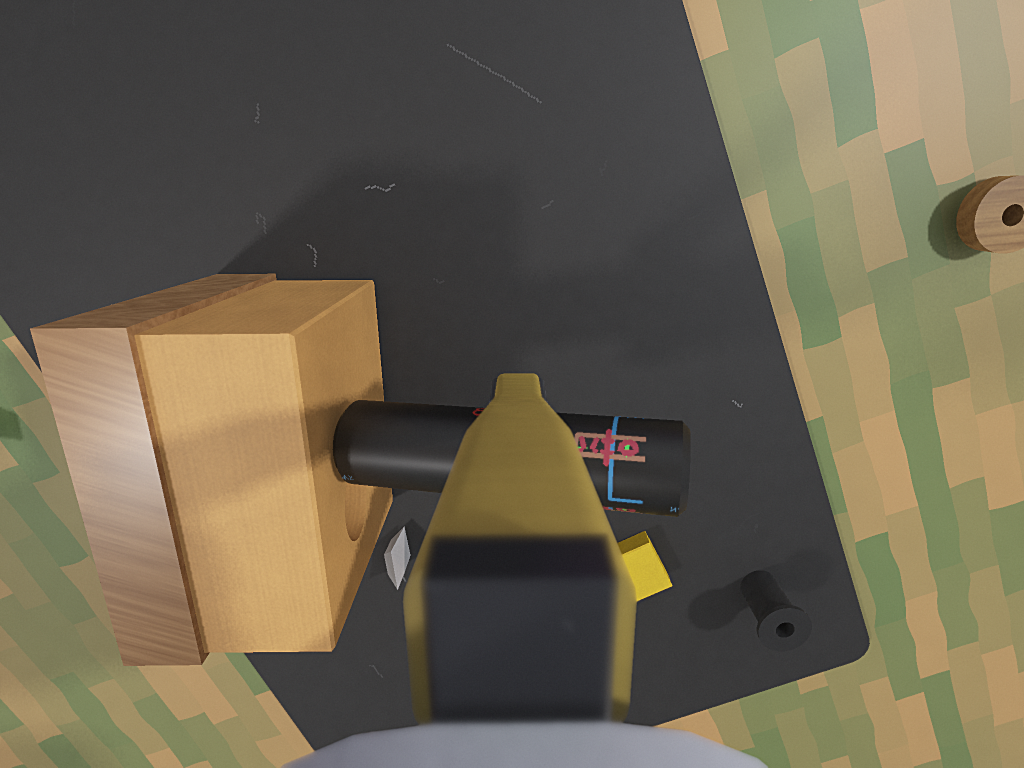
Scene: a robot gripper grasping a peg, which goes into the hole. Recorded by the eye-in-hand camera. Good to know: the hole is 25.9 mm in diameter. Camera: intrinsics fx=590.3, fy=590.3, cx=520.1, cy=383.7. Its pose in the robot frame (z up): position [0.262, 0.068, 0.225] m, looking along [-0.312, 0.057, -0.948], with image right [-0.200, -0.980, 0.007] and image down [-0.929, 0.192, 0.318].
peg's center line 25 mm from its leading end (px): (429, 447)
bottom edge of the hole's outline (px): (355, 541)
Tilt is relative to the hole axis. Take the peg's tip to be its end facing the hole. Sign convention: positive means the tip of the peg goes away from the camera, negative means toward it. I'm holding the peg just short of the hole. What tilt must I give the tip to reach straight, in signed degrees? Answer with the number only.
-13
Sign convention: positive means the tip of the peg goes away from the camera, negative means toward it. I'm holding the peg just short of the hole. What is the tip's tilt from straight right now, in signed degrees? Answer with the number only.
13
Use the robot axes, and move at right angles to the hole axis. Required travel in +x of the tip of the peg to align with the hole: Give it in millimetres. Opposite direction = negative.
-25.3
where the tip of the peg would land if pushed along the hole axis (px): (339, 441)
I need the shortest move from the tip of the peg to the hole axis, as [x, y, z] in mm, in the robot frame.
[-25.3, 5.0, -10.0]
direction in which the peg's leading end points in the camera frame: [-0.97, -0.05, 0.23]
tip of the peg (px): (351, 441)
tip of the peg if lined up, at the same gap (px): (367, 500)
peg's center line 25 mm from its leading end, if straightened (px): (435, 440)
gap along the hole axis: 3.6 mm
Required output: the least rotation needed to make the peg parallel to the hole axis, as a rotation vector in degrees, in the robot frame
[14, -3, -1]
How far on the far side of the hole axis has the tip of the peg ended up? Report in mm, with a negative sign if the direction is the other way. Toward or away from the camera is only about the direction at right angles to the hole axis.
-20.5
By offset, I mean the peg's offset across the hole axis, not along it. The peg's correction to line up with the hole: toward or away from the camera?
Away
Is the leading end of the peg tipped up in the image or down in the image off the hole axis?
up
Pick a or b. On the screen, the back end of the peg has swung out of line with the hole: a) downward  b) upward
a
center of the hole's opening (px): (356, 500)
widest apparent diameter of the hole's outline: 80 px
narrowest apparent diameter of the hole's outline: 21 px
